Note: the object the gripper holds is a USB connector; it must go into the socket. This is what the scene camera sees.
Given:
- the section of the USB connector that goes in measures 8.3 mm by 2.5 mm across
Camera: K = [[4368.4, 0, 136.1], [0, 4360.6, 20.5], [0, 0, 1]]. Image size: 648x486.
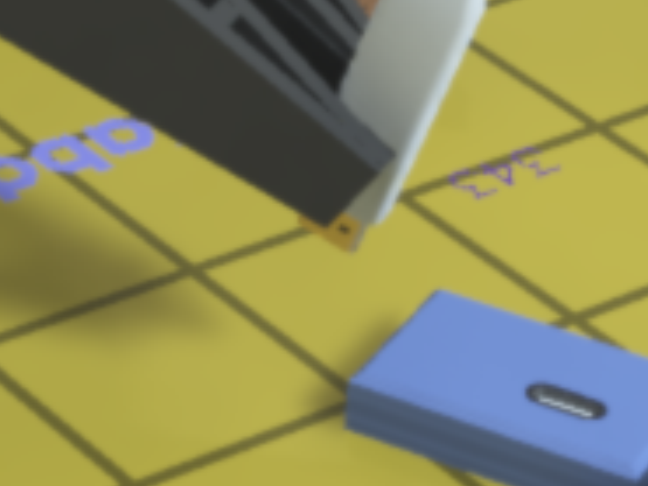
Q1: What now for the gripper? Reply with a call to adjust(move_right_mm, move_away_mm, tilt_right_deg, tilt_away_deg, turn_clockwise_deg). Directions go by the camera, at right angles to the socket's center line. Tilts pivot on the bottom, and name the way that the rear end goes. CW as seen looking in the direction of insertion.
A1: adjust(30.7, -11.8, -15, 12, 4)
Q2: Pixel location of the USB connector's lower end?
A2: (326, 234)
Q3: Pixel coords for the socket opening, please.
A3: (566, 401)
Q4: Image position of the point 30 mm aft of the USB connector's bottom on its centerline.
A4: (405, 62)
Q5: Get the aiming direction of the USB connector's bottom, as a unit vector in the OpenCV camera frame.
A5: [-0.28, 0.71, 0.65]
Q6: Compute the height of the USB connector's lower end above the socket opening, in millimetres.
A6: 12.5 mm
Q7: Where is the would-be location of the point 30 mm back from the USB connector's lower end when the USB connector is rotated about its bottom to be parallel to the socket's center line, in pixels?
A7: (345, 19)
